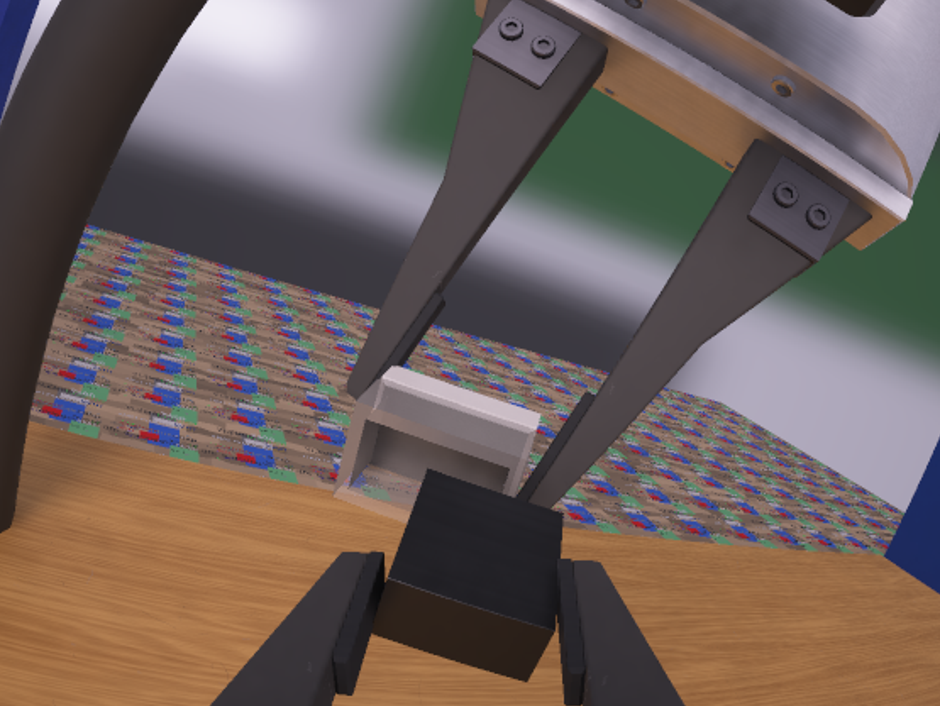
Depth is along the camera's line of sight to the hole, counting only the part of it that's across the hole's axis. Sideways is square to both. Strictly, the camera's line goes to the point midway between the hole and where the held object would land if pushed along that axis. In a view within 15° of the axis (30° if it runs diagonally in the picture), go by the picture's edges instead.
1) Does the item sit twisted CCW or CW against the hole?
It sits twisted 2° CW.

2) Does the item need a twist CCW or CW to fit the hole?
It needs a 2° twist CCW.

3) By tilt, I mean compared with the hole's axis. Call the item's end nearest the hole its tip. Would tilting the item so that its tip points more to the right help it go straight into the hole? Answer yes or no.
yes

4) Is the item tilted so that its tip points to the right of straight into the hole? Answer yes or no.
no

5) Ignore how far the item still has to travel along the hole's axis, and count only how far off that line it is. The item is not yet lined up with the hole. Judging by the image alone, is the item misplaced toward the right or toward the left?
Toward the right

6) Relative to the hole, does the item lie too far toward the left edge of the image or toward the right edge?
It lies too far toward the right edge.

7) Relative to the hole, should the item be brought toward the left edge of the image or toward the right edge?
It should be brought toward the left edge.

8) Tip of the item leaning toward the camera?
Yes

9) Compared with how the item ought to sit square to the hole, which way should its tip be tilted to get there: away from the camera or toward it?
Away from the camera

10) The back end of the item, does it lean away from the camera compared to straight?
Yes

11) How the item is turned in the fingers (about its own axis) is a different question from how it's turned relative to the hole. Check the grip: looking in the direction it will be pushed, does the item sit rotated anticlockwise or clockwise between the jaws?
It sits rotated clockwise between the jaws.

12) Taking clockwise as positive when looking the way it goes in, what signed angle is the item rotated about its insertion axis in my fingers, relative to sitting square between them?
17°
